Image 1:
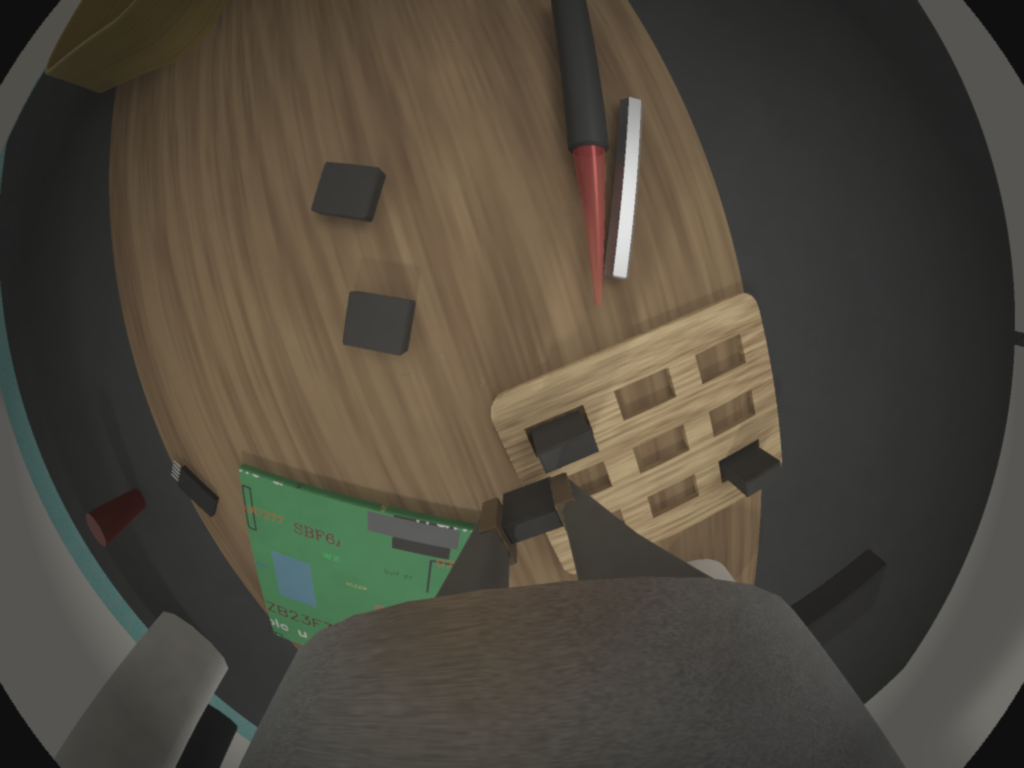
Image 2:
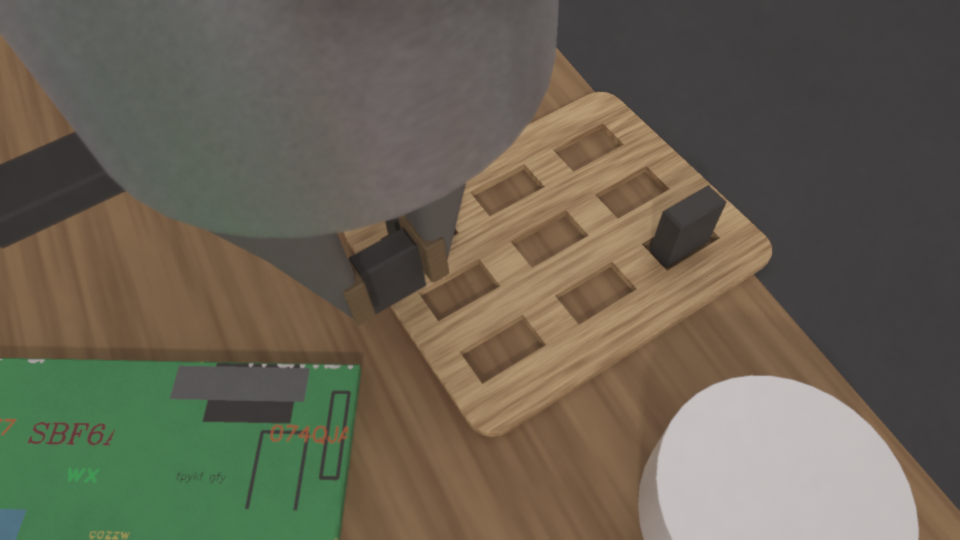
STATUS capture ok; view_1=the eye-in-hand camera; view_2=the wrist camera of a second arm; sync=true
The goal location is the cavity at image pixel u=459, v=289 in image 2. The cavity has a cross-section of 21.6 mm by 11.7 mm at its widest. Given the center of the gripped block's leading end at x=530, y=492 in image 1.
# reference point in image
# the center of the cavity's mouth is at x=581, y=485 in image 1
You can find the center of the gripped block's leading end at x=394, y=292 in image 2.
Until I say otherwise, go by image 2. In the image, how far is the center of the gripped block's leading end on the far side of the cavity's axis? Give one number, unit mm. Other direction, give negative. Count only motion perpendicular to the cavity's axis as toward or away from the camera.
0.0

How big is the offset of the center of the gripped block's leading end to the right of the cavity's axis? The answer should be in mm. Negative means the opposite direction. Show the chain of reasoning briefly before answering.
Leading end at x=394, y=292, cavity at x=459, y=289
Gap along the axis ≈ 4.0 mm
Pushed straight in, it lands at x=395, y=299
Its miss has a component of 64.3 px to the left
Scale that way ≈ 3.39 px/mm
Offset = 64.3 / 3.39 = 19.0 mm
=> -19.0

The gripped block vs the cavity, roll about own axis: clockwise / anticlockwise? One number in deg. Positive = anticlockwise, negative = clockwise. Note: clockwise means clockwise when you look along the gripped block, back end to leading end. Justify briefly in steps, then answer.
Across its leading end, its midline runs from x=369, y=306 to x=417, y=279
Matched to the cavity, that would run from x=369, y=306 to x=417, y=279
So it's rolled about 0°
=> 0

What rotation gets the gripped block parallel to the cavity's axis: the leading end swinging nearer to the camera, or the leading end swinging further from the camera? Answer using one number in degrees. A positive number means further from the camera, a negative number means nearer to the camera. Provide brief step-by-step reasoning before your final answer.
Leading end at x=394, y=292
20 mm back along its center line: x=382, y=254
If it were straight, that would be at x=385, y=254
The difference has a component of 0.5 px further from the camera
At about 3.11 px/mm, that's 0.5 / 3.11 = 0.2 mm
Its back end leans asin(0.2 / 20) = 1° that way, so its leading end points nearer to the camera
=> 1
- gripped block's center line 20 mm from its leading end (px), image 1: x=533, y=524
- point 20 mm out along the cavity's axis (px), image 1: x=593, y=515
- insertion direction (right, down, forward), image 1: [-0.03, -0.23, 0.97]
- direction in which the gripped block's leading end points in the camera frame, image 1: [0.00, -0.22, 0.97]
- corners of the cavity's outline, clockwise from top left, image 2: x=417, y=292, x=479, y=258, x=500, y=286, x=438, y=321
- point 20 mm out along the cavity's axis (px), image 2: x=456, y=251
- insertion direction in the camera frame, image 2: [0.02, 0.53, 0.85]
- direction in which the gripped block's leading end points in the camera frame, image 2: [0.05, 0.53, 0.84]
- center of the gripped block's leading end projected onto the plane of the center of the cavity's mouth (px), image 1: x=529, y=487
